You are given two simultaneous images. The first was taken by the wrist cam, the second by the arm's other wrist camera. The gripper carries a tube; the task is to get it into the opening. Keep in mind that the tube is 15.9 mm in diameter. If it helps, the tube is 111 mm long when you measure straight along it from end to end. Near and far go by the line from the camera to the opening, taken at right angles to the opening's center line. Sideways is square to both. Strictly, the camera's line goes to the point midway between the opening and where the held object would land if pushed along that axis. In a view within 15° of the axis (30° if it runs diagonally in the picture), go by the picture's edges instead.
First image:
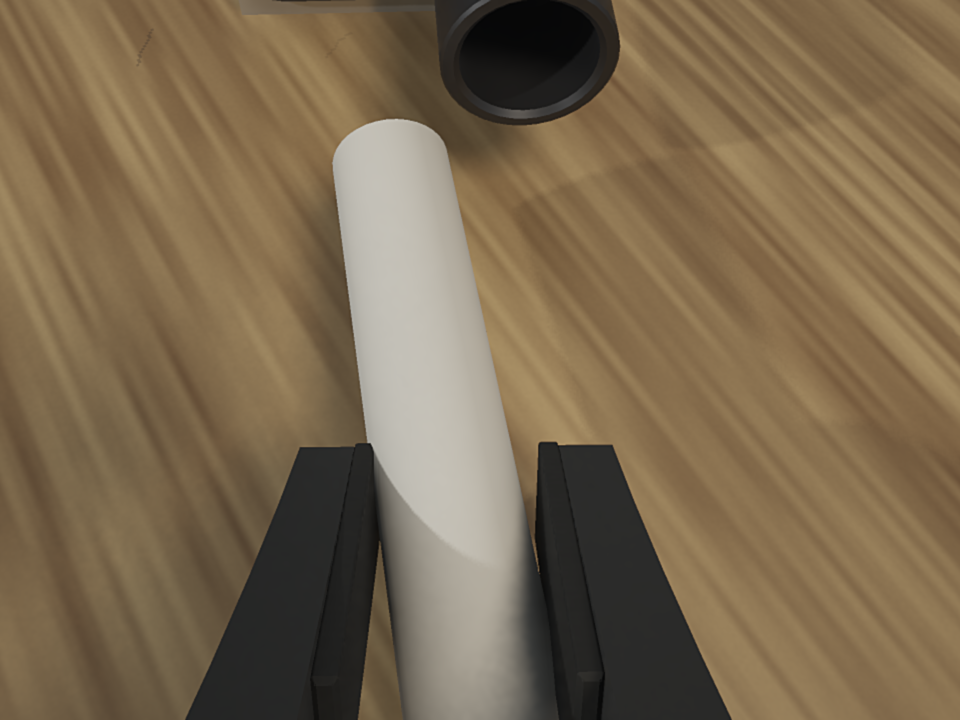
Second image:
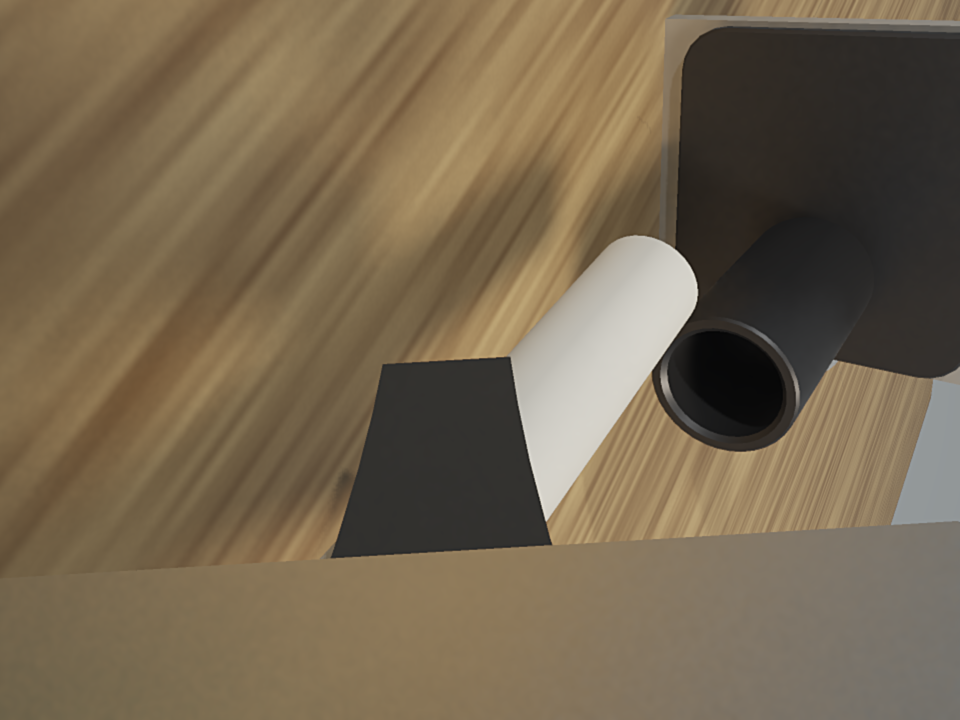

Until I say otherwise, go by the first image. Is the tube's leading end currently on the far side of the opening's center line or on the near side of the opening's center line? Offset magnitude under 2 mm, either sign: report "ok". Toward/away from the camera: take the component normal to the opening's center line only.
far side

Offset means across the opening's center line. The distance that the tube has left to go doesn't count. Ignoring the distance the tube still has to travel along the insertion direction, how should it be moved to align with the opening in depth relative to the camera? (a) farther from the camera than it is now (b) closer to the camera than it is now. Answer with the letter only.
b

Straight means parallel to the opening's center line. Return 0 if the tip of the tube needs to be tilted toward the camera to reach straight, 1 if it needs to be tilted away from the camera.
0

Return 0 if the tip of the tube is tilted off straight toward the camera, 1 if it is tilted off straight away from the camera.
1
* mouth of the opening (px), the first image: (530, 63)
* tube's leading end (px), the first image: (390, 162)
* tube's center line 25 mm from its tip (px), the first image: (415, 309)
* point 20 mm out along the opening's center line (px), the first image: (547, 177)
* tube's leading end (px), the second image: (645, 284)
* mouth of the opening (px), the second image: (721, 387)
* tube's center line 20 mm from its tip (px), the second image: (588, 355)
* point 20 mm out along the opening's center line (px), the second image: (670, 451)
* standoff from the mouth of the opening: 8.0 mm
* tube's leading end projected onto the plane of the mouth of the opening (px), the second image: (667, 264)
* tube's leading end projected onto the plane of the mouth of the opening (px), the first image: (388, 119)

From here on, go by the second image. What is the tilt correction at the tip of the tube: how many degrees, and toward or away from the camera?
3° away from the camera

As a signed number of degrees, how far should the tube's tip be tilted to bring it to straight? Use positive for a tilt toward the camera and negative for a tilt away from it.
-3°
